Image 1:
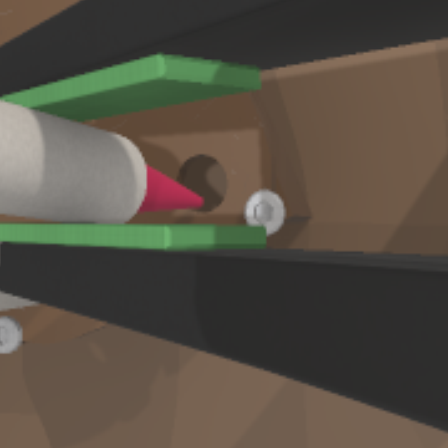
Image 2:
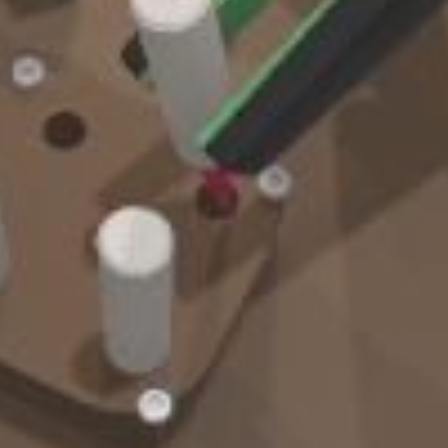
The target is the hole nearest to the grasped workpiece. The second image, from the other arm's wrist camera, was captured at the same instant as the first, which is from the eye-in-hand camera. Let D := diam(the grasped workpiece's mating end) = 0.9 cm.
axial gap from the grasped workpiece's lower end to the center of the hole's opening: 1.7 mm
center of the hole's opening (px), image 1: (201, 183)
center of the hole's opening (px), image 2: (217, 199)
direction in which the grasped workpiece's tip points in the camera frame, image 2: [0.15, 0.39, 0.91]
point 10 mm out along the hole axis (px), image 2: (219, 177)
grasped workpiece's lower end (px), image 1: (198, 201)
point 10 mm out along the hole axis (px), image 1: (185, 181)
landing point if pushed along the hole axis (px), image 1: (201, 202)
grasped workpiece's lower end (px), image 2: (226, 206)

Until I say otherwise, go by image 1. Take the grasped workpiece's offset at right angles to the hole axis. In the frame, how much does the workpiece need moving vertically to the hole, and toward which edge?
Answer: 3.0 mm, toward the top edge

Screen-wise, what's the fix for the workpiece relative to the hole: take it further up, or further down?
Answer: Take it further up on the screen.
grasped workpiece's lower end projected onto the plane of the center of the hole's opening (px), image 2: (225, 210)
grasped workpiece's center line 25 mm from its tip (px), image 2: (212, 153)
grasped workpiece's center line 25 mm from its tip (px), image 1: (130, 185)

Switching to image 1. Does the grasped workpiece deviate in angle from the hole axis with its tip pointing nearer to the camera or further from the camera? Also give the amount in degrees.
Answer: 9 degrees nearer

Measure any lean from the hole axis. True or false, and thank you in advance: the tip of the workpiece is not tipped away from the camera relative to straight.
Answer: True

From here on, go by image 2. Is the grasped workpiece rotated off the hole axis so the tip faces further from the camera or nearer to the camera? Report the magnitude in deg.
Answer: 3 degrees further

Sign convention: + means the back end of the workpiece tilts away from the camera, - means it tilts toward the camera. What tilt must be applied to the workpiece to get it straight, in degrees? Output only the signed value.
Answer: +3

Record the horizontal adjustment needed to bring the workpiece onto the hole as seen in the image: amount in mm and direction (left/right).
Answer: 2.0 mm left
